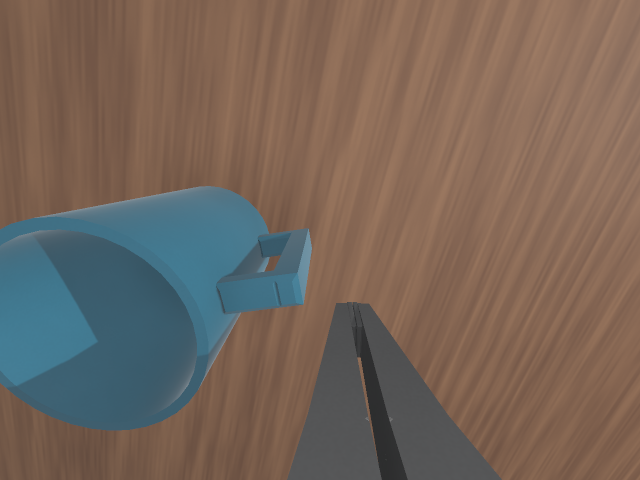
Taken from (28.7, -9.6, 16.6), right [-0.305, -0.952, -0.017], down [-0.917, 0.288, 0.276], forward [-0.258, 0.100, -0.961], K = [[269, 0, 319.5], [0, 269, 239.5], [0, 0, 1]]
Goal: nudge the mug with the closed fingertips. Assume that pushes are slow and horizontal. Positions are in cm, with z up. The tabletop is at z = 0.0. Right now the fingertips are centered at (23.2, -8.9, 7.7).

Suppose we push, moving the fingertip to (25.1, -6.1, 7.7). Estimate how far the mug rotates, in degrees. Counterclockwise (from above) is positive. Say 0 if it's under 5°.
8

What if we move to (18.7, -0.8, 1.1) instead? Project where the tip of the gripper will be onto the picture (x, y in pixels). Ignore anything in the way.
(247, 348)

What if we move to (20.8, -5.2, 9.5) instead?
(274, 426)

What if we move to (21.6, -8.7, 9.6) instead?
(364, 389)

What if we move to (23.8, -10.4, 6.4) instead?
(380, 275)
